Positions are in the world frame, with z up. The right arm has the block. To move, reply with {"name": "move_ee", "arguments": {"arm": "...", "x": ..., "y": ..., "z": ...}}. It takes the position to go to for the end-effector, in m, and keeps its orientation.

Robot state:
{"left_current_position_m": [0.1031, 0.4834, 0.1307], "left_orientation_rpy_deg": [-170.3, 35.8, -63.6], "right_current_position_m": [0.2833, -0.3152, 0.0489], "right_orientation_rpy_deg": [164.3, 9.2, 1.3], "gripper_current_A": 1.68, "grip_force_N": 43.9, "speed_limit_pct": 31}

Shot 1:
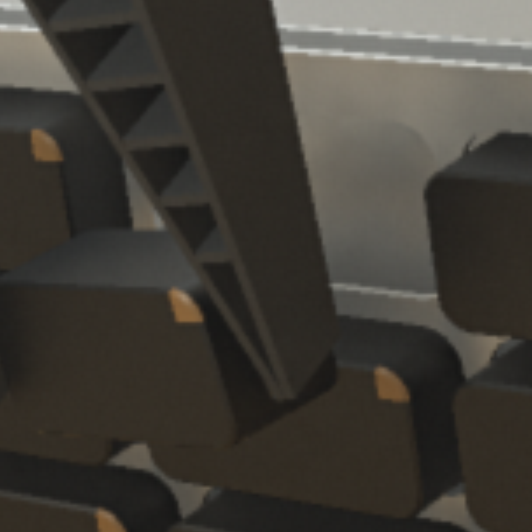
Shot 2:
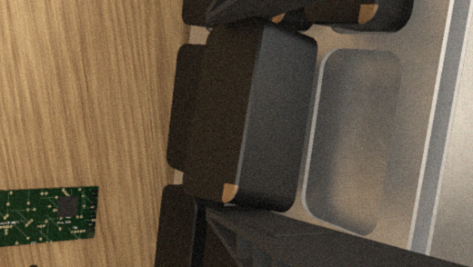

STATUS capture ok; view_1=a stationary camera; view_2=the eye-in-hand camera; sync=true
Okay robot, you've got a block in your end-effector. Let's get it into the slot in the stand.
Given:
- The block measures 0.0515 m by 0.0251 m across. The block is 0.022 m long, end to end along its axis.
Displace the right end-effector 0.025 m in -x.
{"name": "move_ee", "arguments": {"arm": "right", "x": 0.2583, "y": -0.3152, "z": 0.0489}}
